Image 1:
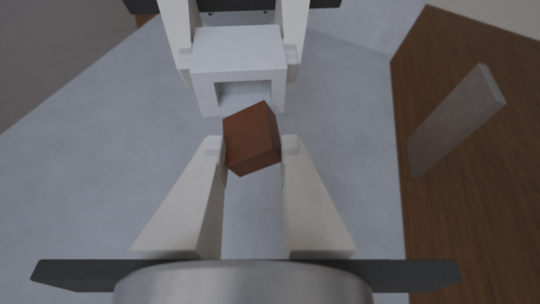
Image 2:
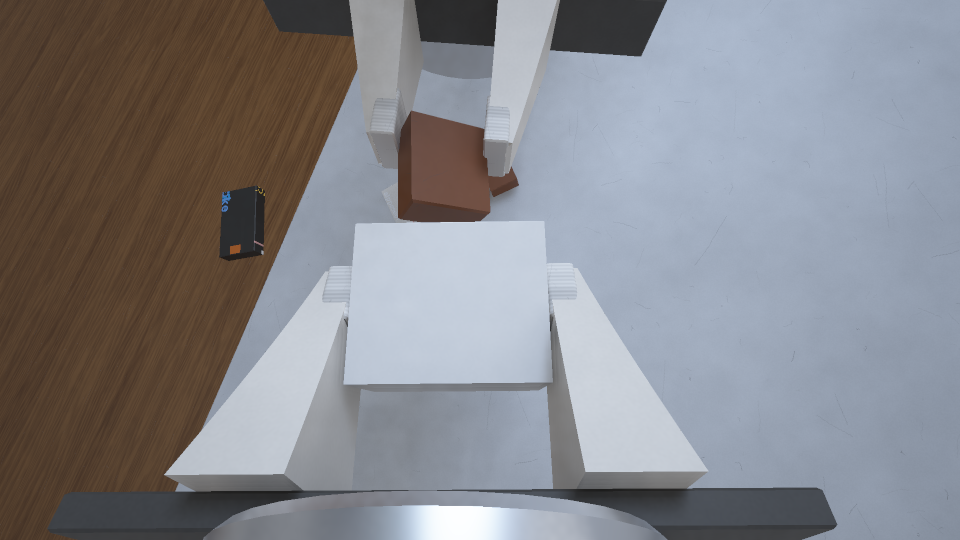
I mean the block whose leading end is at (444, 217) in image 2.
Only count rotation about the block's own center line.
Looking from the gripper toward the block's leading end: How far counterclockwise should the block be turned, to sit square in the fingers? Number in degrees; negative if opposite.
-26
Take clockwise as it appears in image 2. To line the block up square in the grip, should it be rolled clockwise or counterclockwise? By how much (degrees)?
26° counterclockwise
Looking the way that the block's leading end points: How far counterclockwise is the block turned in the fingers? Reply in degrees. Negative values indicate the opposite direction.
26
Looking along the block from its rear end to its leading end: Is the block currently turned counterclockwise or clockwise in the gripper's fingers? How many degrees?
26° counterclockwise
